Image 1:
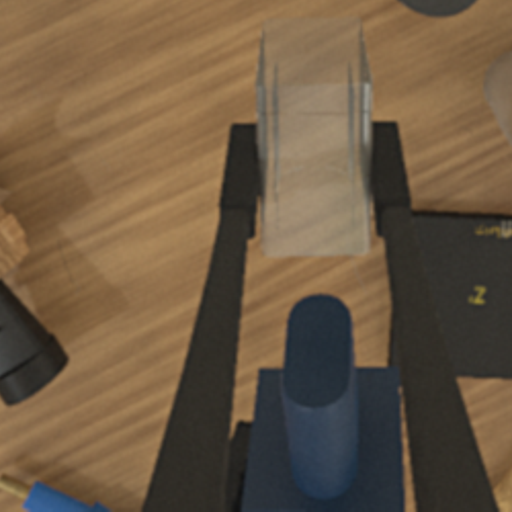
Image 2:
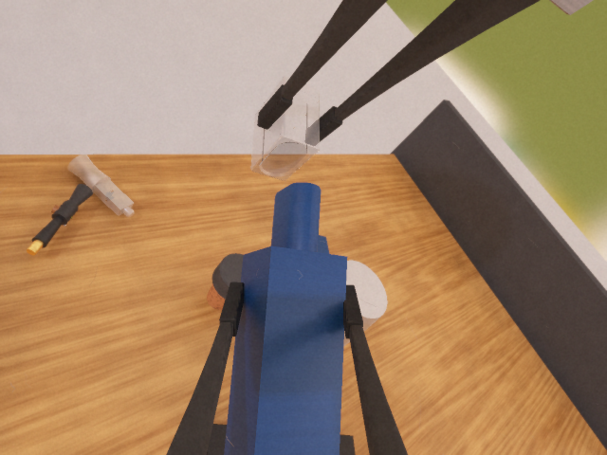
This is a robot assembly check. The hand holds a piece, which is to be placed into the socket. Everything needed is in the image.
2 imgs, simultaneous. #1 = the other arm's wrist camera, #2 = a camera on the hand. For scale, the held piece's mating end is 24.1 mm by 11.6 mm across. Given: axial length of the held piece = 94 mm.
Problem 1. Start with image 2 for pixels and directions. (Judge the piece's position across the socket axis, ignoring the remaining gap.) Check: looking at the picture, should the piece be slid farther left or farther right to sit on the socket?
Farther left
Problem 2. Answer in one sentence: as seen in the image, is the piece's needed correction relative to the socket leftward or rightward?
Its needed correction is leftward.
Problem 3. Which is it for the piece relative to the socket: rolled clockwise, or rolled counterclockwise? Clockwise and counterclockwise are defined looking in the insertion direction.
counterclockwise
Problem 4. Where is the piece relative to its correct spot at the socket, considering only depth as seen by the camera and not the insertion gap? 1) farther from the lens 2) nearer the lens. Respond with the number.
2
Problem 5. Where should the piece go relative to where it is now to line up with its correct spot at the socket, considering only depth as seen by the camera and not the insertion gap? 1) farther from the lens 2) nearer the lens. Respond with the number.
1
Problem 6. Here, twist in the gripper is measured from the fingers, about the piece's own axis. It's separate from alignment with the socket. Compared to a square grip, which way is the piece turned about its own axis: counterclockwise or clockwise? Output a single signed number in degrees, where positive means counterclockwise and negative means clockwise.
-25
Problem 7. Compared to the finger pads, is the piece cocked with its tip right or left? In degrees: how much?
3 degrees right
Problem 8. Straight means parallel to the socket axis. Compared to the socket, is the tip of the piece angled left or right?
Right.
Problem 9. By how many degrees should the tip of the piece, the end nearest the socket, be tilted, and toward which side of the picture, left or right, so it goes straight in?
2° to the left
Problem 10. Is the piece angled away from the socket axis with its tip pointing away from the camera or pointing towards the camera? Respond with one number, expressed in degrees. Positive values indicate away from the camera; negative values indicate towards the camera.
-12
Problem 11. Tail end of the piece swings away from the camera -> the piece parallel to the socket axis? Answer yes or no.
no
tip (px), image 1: (317, 346)
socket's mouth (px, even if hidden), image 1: (315, 206)
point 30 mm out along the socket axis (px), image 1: (317, 346)
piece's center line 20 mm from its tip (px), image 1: (324, 420)
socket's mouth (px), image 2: (283, 160)
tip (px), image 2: (297, 191)
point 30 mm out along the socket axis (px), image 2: (281, 227)
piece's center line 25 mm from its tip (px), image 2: (292, 258)
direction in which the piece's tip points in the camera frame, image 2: [0.07, -0.98, 0.21]
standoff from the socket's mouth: 20 mm
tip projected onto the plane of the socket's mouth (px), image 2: (298, 146)
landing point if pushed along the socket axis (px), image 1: (316, 246)
